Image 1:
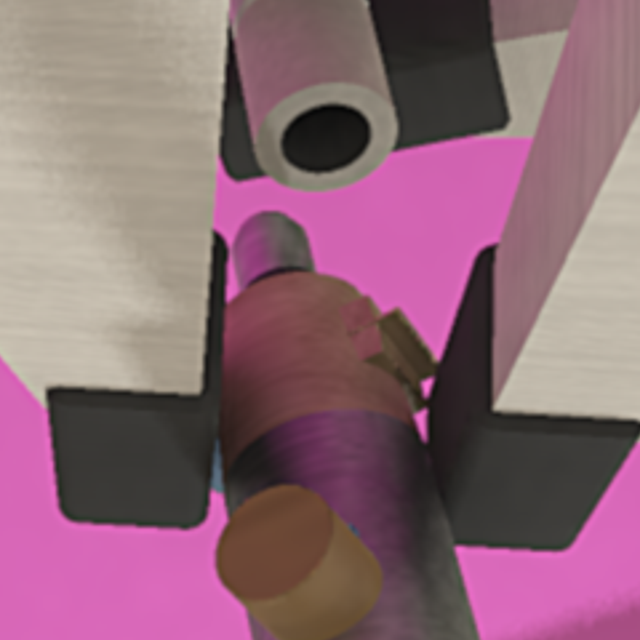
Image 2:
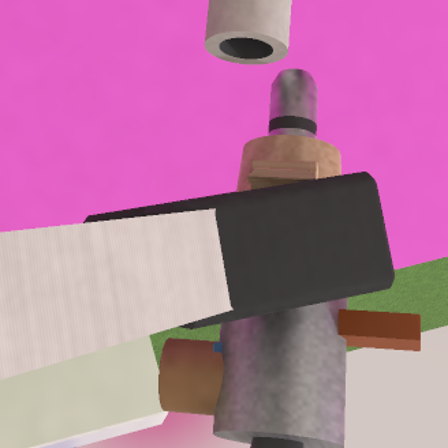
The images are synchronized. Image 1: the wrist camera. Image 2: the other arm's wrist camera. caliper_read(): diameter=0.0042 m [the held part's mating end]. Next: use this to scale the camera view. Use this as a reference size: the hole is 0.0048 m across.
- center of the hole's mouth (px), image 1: [326, 139]
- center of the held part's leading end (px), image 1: [266, 231]
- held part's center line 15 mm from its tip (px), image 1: [316, 441]
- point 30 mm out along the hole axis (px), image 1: [429, 606]
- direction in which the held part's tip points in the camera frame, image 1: [-0.12, -0.80, 0.59]
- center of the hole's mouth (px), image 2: [246, 48]
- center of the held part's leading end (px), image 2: [295, 75]
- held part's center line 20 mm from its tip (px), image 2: [284, 294]
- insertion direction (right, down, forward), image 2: [0.12, -0.90, 0.43]
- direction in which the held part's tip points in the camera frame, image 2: [0.11, -0.88, 0.46]
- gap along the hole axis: 0 mm
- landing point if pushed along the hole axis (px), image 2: [295, 73]
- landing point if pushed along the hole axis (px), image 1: [265, 228]
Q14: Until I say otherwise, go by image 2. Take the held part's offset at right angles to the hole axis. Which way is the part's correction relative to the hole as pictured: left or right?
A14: Left
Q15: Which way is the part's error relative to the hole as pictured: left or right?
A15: Right
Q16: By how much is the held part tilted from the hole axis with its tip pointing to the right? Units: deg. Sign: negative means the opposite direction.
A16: -1
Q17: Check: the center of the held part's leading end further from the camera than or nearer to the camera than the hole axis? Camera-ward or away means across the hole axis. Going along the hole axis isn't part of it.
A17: further
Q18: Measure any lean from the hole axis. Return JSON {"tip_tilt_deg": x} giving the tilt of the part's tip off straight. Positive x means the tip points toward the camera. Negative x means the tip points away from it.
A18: {"tip_tilt_deg": -2}
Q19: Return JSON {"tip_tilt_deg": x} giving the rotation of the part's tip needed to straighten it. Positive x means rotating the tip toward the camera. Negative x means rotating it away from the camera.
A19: {"tip_tilt_deg": 2}
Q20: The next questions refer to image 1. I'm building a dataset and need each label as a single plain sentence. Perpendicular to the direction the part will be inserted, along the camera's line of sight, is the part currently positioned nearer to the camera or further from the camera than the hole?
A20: It is positioned further from the camera.
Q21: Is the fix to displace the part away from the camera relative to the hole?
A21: No
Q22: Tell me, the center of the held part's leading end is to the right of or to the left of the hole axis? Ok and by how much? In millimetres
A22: 4 mm left
